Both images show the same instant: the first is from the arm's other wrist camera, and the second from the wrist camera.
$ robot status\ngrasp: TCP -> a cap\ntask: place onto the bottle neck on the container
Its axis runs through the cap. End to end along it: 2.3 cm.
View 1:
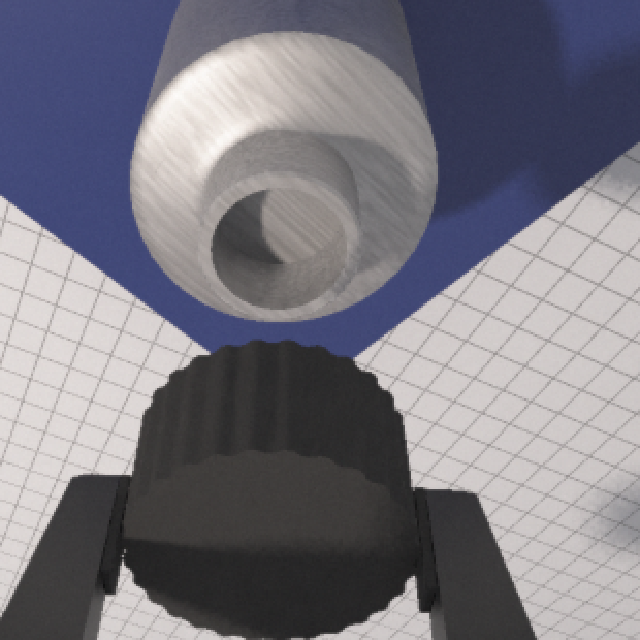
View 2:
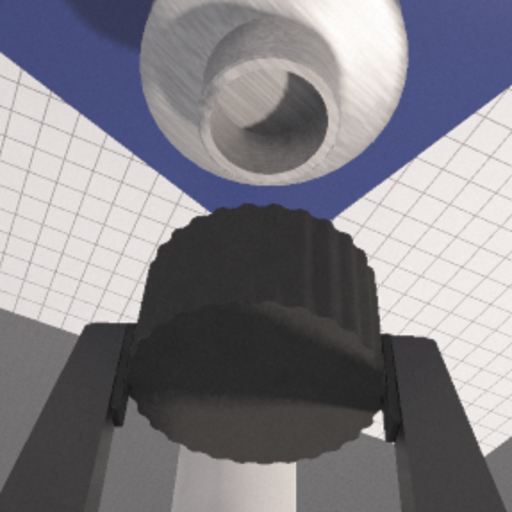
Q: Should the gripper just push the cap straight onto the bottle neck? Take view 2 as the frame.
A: Yes. It's lined up and straight, so push it straight on.
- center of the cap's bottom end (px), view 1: [270, 447]
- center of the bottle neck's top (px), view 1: [278, 252]
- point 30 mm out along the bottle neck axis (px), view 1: [275, 338]
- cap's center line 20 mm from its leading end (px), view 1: [268, 541]
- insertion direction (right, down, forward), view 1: [0.09, -0.73, 0.68]
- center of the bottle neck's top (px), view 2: [268, 124]
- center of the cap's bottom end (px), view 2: [259, 296]
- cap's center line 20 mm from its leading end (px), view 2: [254, 378]
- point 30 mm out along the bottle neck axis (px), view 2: [264, 199]
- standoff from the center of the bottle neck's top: 60 mm
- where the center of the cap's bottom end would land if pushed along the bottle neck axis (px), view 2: [268, 125]
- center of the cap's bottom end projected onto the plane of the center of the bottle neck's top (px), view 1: [278, 251]
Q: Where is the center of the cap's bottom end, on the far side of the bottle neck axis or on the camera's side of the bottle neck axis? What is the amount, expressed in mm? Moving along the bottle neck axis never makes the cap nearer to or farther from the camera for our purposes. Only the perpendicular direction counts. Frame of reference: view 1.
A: 0 mm
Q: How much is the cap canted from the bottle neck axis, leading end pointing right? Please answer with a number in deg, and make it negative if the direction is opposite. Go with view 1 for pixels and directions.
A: 0
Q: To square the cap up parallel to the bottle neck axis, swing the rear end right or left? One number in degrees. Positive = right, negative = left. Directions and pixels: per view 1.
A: 0
